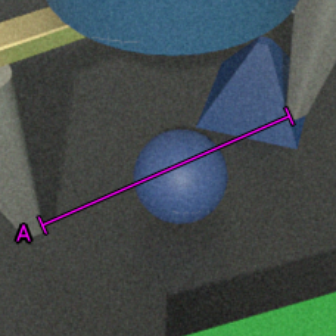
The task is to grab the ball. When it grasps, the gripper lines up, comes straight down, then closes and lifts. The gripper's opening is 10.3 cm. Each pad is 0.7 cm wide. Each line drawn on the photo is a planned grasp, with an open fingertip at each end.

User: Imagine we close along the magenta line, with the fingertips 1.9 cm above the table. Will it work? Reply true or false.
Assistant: true
